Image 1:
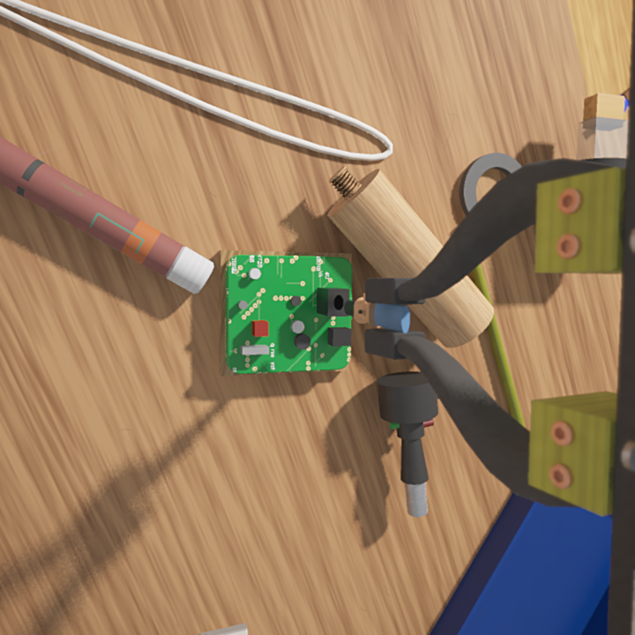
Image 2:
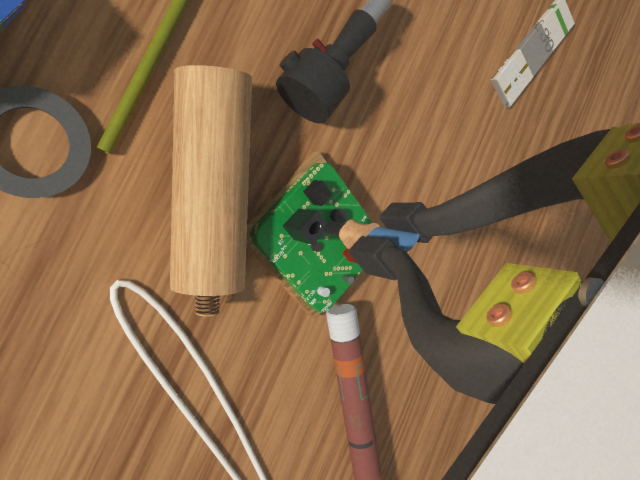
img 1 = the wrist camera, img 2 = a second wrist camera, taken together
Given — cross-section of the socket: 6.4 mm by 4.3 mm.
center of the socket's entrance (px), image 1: [338, 302]
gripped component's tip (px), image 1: [348, 307]
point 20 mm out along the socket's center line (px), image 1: [356, 306]
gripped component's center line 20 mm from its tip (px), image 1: [368, 311]
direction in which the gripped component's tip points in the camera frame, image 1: [-0.30, -0.09, 0.95]
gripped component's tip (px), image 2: [328, 227]
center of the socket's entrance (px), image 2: [315, 228]
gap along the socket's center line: 9 mm
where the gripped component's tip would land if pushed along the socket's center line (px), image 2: [316, 224]
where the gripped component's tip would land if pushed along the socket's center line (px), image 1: [340, 305]
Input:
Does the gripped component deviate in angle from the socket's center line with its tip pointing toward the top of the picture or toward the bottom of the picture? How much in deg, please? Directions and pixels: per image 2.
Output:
0 degrees
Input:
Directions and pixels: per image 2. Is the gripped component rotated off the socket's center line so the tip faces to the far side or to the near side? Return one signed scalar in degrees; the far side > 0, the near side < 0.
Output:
0
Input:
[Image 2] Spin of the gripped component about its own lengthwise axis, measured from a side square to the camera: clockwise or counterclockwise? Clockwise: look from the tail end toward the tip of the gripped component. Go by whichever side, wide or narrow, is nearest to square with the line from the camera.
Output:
clockwise
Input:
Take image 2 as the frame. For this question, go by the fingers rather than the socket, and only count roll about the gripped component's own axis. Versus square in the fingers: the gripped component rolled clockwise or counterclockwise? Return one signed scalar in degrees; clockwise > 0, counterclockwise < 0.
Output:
0
